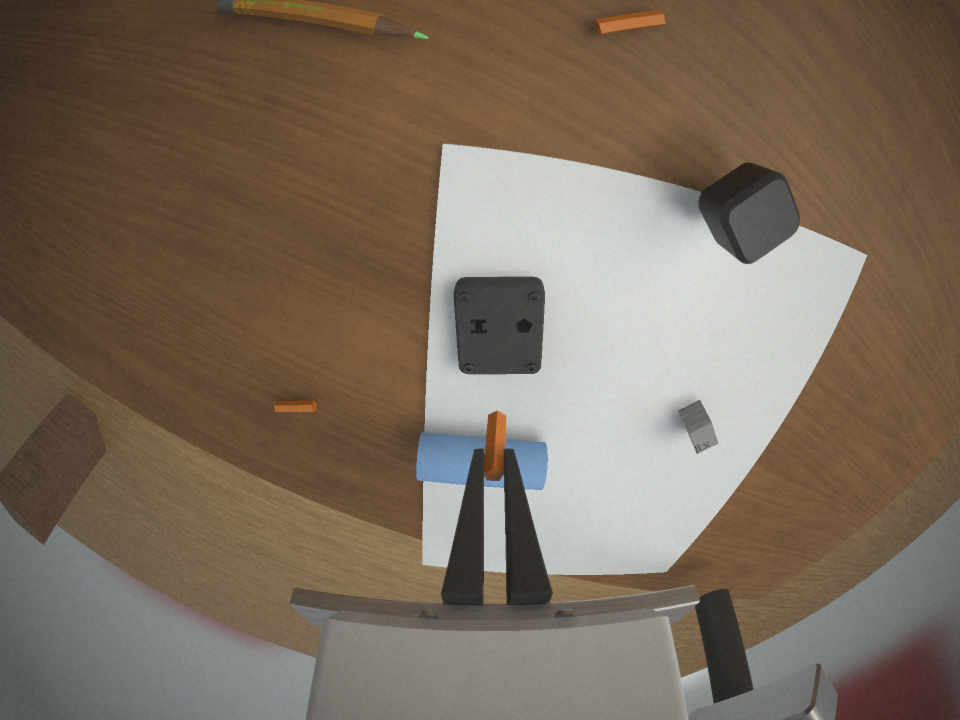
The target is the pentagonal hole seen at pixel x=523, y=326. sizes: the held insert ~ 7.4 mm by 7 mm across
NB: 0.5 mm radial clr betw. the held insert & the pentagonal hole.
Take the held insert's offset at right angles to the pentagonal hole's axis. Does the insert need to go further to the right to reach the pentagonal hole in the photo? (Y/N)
Y
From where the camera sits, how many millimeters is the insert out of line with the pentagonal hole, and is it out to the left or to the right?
13 mm, to the left
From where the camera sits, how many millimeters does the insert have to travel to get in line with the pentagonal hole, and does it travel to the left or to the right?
13 mm, to the right
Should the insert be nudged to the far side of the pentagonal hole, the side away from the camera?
No
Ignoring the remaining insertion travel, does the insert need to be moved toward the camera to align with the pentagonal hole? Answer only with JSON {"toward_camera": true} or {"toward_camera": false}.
{"toward_camera": true}
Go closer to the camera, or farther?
Closer.
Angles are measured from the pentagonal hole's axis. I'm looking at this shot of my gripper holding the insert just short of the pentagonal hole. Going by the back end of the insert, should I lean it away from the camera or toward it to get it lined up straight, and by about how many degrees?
Toward the camera, 1.7°
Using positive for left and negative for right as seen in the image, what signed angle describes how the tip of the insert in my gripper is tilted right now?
-2.2°
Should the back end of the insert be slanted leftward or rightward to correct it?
It should be slanted rightward.
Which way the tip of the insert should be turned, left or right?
It should be turned to the left.
